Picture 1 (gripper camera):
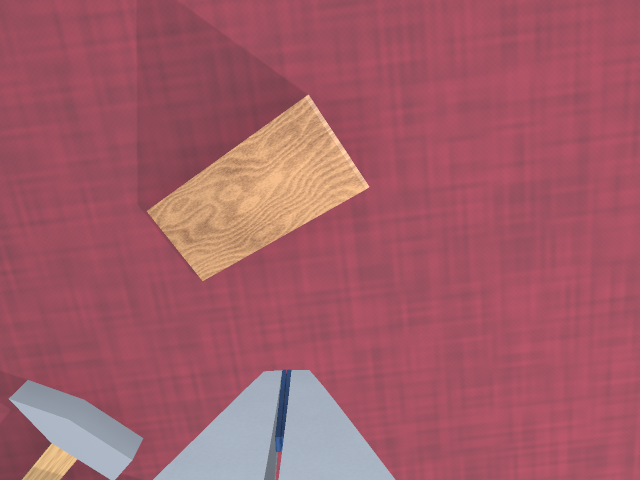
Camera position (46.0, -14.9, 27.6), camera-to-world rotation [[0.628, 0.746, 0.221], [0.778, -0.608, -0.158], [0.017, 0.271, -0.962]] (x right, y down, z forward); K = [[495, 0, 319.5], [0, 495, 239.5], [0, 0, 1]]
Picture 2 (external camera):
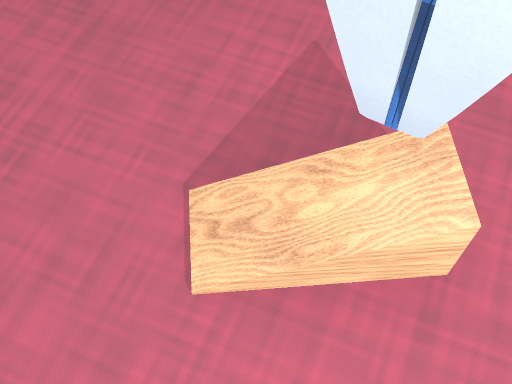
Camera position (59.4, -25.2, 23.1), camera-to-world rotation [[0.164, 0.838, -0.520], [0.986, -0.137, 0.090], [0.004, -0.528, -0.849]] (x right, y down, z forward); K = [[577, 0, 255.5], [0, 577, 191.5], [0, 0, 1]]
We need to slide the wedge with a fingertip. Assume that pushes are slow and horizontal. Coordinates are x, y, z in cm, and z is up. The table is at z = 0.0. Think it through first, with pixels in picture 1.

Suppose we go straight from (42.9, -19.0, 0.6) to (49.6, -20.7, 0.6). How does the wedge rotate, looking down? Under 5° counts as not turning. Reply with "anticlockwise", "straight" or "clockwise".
Center of mass: (275, 179)
Path: (214, 103) to (272, 220)
Looking along the push, its line passes 1.3 cm right of the center of mass.
Pushing on the right turns it counterclockwise.
Answer: anticlockwise
